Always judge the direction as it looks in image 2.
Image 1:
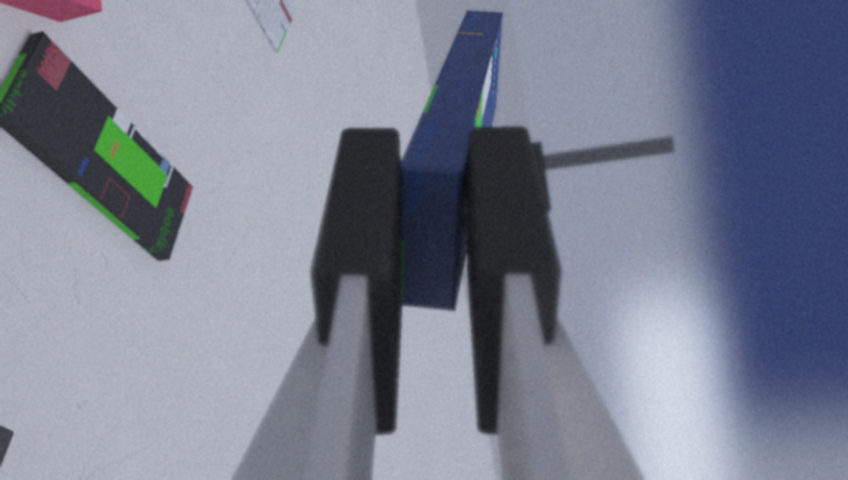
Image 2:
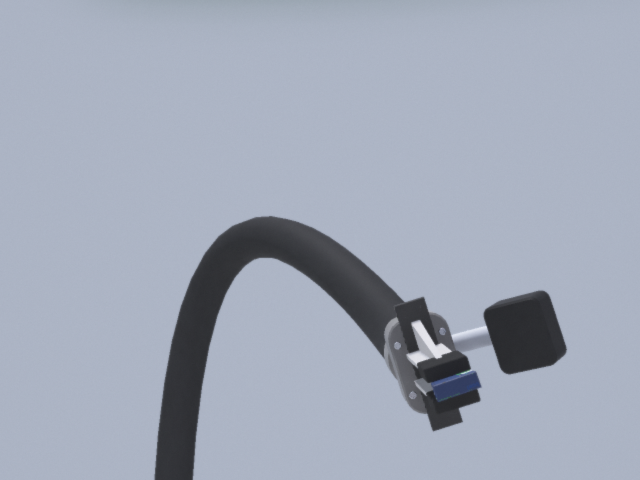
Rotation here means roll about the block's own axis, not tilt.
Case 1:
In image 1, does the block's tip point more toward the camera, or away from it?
away

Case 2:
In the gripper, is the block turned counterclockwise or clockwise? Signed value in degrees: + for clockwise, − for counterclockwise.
-2

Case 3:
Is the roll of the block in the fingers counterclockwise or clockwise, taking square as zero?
counterclockwise
